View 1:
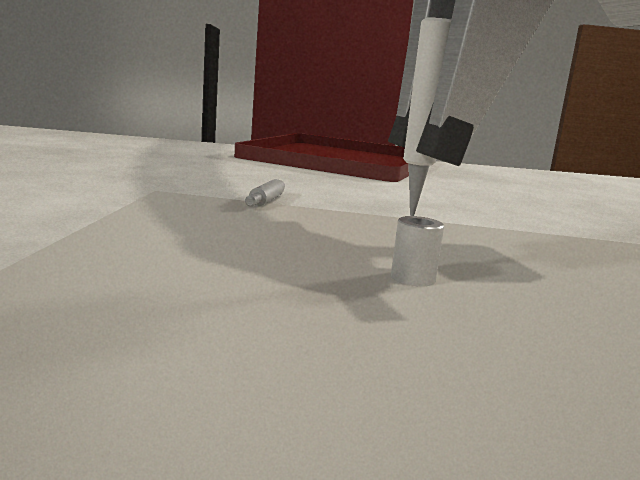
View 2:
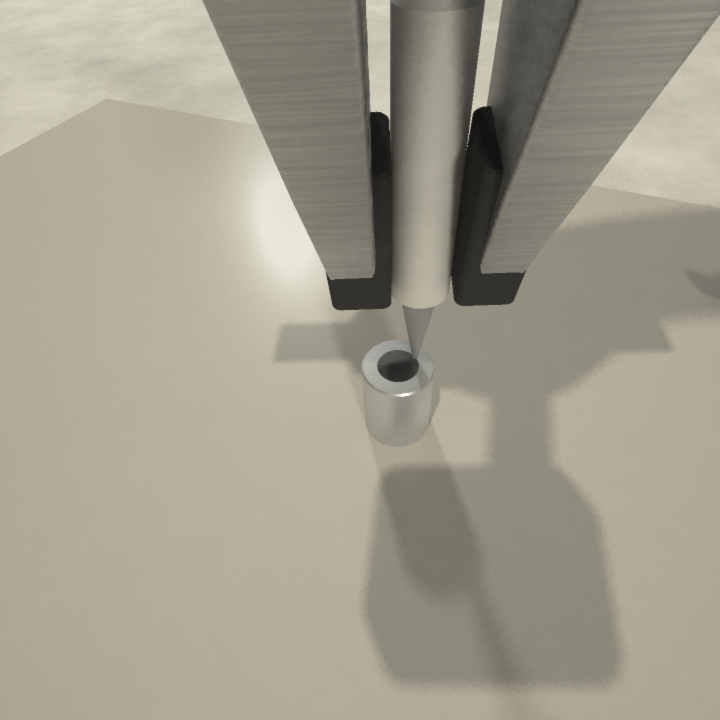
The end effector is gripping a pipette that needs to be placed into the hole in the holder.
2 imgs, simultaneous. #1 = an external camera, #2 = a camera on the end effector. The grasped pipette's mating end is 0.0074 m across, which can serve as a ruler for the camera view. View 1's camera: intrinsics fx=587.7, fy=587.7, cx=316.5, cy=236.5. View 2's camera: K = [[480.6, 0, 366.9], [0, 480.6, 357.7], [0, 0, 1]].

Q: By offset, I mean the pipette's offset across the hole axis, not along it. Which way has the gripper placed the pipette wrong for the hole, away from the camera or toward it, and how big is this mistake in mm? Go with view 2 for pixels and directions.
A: Away from the camera, 2.0 mm.
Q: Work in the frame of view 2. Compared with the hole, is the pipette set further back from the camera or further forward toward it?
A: Further back
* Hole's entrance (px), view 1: (421, 221)
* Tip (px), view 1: (412, 215)
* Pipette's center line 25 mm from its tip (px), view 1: (421, 144)
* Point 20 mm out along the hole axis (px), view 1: (429, 164)
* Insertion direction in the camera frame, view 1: [-0.09, 0.96, 0.27]
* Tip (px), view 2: (415, 355)
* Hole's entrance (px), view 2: (398, 365)
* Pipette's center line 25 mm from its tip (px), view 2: (420, 265)
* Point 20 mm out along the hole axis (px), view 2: (399, 297)
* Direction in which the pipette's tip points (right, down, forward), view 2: [0.04, 0.65, 0.76]
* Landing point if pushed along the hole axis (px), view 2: (415, 359)
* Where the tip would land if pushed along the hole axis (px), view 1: (411, 218)
